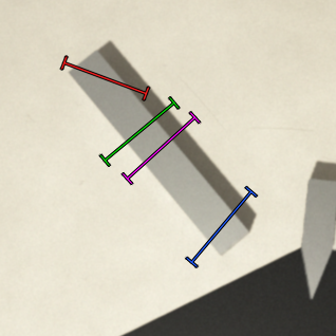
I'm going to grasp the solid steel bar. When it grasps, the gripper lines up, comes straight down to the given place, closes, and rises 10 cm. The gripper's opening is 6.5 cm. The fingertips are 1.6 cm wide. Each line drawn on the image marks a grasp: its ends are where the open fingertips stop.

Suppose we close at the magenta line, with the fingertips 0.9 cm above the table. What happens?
It's held firmly, and lifts cleanly.
